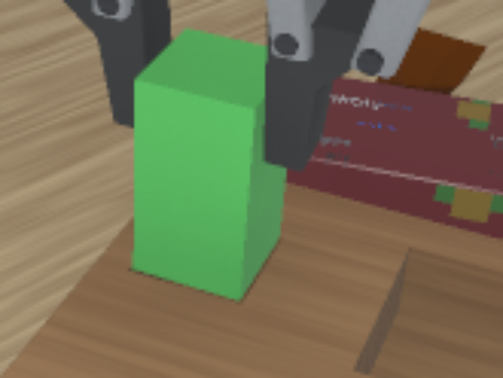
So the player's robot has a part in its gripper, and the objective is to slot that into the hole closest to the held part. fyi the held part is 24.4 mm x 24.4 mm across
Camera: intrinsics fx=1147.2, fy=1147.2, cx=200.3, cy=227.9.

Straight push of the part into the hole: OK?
Yes. It's lined up and straight, so guide it straight in.
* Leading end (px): (208, 253)
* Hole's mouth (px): (208, 253)
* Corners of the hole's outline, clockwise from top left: (177, 207), (283, 237), (241, 304), (128, 270)
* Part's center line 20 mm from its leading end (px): (212, 176)
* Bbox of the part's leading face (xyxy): [133, 209, 279, 301]
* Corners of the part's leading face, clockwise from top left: (179, 209), (279, 237), (239, 301), (133, 269)
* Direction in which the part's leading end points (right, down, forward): [-0.04, 0.81, 0.59]
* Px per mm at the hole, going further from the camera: 2.8
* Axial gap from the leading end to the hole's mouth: 0.1 mm
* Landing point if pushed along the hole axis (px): (208, 253)
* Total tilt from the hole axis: 0°
